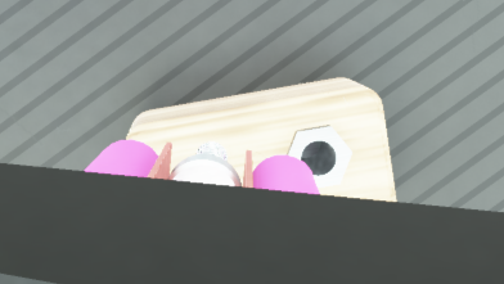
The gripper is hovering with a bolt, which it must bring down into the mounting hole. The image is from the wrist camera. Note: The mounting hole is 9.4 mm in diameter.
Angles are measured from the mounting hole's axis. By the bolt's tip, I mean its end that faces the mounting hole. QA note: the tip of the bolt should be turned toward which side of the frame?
Left
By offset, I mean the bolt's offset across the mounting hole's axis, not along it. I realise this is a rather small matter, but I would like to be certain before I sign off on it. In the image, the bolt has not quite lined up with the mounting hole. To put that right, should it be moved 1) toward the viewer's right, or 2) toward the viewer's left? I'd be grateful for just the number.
1
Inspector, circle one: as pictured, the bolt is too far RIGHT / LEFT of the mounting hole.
Left
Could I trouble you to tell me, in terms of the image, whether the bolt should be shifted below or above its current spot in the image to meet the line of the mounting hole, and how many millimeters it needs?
Below, 3.4 mm
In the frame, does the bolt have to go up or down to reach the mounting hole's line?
It has to go down in the frame.
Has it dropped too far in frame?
No
